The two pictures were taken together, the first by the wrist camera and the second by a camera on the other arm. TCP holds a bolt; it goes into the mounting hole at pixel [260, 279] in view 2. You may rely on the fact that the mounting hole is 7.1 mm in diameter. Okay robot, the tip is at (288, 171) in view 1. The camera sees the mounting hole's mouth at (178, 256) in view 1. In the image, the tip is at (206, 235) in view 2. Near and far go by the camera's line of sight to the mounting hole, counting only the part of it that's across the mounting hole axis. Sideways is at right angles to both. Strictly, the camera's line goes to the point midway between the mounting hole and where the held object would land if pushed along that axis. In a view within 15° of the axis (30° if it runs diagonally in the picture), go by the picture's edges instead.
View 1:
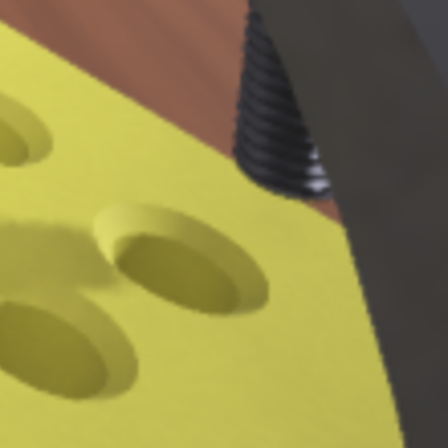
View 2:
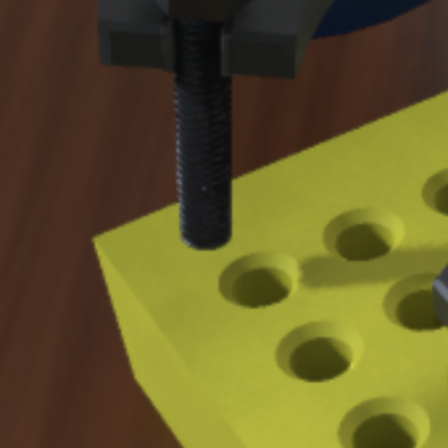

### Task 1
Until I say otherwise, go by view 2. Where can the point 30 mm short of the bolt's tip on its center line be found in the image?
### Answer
(201, 8)
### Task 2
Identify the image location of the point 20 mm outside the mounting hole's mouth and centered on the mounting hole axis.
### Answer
(230, 140)
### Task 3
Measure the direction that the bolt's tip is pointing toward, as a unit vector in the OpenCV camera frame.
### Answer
[-0.12, 0.71, 0.69]
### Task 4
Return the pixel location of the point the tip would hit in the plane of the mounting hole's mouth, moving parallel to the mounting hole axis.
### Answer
(217, 280)
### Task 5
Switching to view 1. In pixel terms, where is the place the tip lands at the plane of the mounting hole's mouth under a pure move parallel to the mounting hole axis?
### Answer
(259, 263)
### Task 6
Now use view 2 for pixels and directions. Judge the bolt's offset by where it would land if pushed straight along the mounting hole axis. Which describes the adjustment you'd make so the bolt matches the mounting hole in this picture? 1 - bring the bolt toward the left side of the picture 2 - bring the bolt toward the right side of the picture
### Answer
2
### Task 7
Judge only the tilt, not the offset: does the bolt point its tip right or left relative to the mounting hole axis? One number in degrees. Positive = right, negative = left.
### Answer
-9
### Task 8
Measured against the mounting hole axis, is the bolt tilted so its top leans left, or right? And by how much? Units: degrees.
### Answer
right, 9 degrees
